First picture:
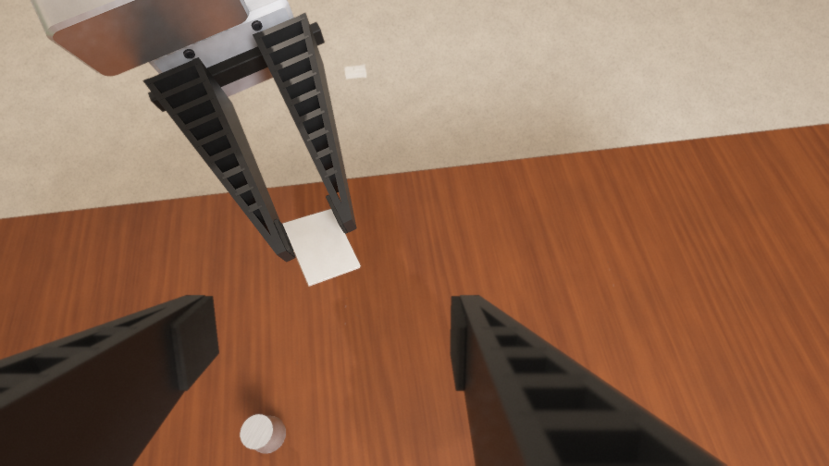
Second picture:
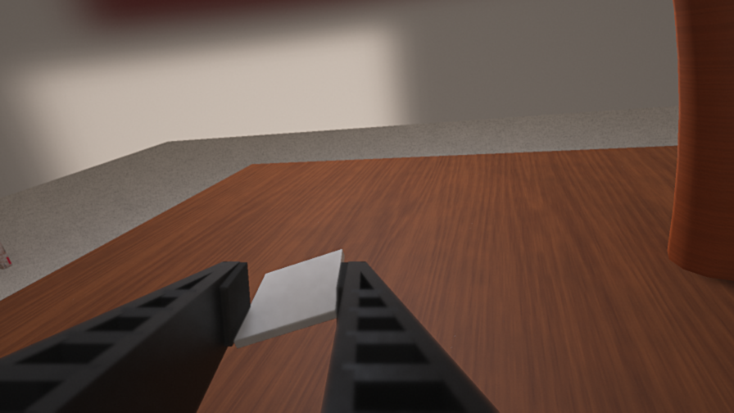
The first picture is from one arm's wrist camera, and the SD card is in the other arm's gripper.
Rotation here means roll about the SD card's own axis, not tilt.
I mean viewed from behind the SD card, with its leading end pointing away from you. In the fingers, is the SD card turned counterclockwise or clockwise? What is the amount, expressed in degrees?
Counterclockwise, 19 degrees
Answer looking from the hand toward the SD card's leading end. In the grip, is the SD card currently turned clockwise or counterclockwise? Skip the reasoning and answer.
Counterclockwise
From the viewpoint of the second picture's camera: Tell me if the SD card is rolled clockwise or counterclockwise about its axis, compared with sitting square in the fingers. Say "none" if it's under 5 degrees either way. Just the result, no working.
Counterclockwise
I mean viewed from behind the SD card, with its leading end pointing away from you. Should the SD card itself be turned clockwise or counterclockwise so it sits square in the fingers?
Clockwise
